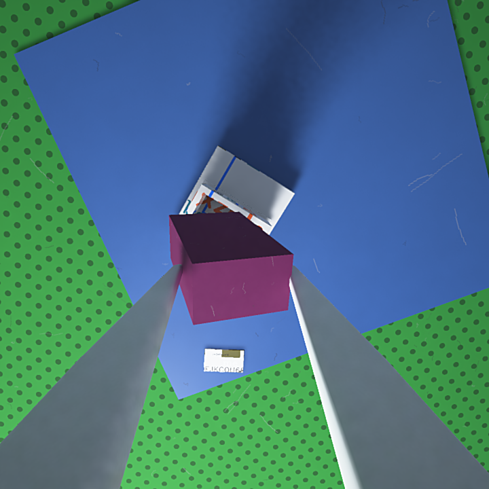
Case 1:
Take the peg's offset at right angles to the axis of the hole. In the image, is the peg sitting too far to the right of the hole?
No
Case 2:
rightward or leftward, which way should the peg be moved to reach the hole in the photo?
rightward
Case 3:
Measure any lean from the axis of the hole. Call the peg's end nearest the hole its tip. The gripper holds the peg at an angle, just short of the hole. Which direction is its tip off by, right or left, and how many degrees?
Left, 18 degrees
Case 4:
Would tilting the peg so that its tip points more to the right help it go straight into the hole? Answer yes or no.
yes
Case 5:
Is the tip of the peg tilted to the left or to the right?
The tip is tilted to the left.
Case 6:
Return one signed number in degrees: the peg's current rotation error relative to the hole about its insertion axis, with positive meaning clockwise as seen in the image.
-30
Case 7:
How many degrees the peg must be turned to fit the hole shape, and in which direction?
30° clockwise
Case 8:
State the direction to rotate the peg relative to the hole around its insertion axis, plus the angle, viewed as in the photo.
clockwise, 30°
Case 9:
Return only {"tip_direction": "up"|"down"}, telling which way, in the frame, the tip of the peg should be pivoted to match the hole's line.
{"tip_direction": "down"}
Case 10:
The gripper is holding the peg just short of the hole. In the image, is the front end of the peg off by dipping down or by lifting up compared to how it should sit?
up
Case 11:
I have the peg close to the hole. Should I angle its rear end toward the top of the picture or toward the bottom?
Top
